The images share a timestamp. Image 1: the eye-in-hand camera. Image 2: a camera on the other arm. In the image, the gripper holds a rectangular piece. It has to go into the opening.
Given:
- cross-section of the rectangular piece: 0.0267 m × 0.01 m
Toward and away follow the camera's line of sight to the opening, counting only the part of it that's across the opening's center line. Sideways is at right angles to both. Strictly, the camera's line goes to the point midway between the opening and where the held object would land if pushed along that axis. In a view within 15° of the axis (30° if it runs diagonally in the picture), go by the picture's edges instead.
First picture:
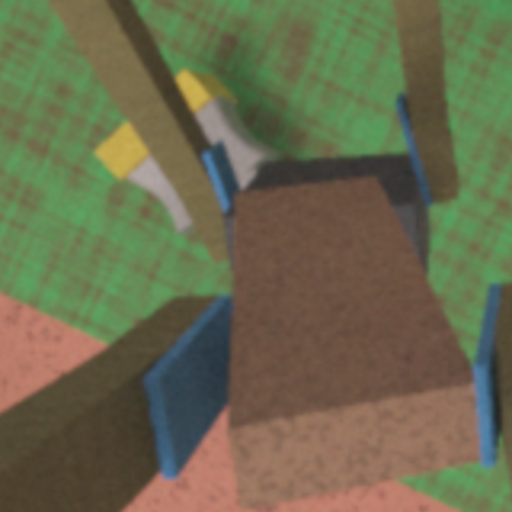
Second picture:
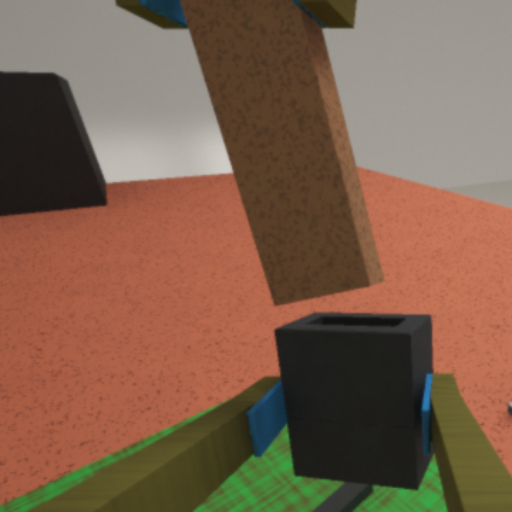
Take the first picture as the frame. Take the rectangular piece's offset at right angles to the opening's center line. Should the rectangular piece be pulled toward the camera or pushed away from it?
pushed

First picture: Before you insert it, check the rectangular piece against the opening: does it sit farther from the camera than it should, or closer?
Closer

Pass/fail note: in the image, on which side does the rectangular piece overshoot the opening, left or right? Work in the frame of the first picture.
Left

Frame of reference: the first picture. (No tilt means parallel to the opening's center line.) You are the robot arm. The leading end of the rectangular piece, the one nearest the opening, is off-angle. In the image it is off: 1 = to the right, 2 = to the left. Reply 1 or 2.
2
